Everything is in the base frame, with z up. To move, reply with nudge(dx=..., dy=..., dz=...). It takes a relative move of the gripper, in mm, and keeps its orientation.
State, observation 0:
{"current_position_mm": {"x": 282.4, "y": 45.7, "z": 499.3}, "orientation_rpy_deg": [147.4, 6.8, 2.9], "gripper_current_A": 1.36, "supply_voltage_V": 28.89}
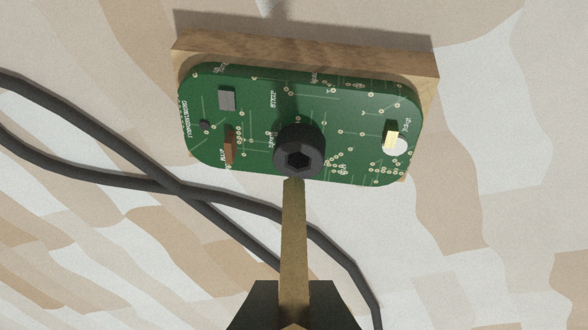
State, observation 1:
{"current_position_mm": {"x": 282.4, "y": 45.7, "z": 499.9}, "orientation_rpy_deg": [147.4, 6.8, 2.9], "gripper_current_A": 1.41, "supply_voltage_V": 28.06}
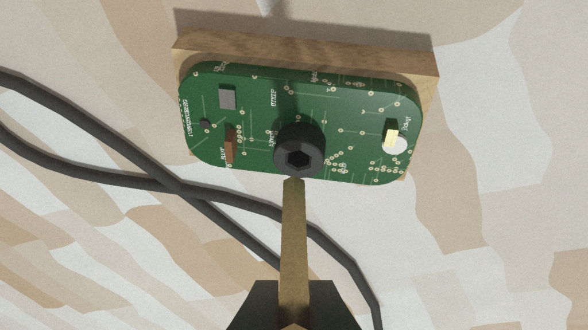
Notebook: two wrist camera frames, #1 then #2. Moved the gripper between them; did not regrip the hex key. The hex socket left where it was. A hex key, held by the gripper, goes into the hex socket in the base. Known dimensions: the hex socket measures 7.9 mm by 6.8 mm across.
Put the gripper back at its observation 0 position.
nudge(dx=0.0, dy=0.0, dz=-0.6)
